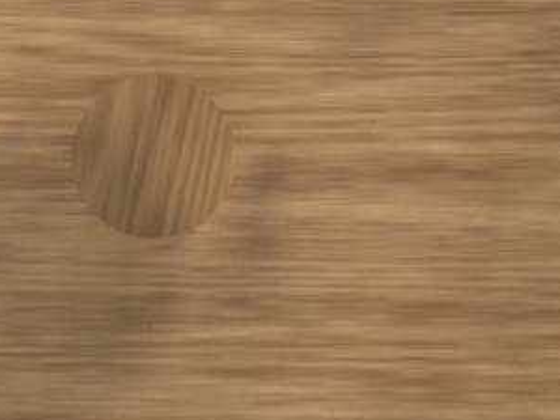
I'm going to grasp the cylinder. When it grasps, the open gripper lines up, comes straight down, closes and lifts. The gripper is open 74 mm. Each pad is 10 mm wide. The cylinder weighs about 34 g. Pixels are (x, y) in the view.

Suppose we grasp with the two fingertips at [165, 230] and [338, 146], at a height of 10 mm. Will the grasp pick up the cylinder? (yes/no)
no
